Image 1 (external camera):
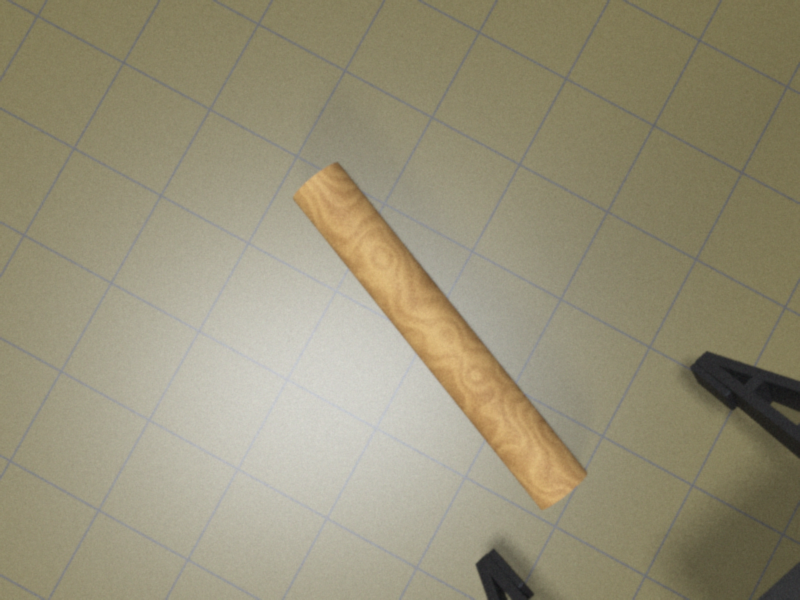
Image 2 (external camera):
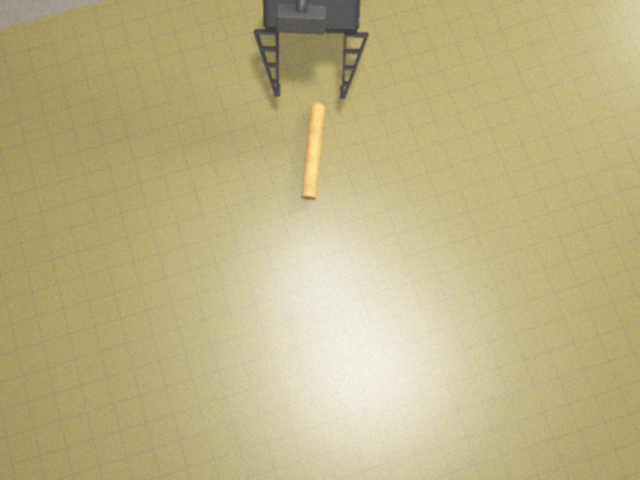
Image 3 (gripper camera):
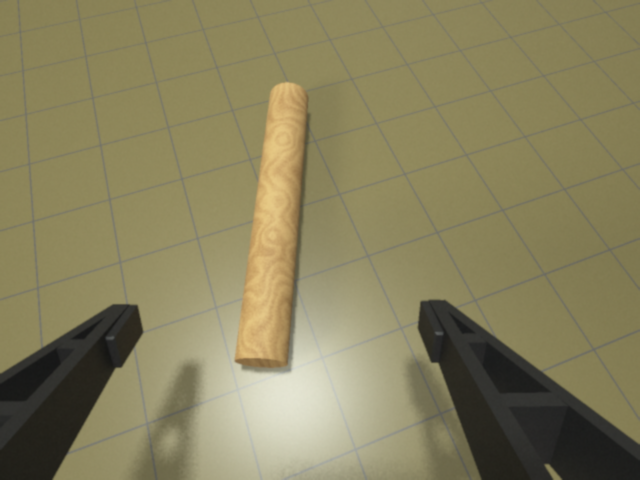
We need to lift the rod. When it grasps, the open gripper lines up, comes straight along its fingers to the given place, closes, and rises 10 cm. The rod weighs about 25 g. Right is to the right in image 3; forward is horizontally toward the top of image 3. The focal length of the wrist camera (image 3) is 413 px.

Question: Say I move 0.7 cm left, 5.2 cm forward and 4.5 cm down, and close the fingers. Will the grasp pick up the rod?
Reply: Yes.

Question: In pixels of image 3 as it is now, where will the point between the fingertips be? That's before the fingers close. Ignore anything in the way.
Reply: [277, 230]

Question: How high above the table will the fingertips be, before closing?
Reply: 0.8 cm

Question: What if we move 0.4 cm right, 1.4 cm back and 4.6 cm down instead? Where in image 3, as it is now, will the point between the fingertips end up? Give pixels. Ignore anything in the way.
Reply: [299, 386]

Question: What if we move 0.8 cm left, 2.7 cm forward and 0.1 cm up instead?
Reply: [259, 230]
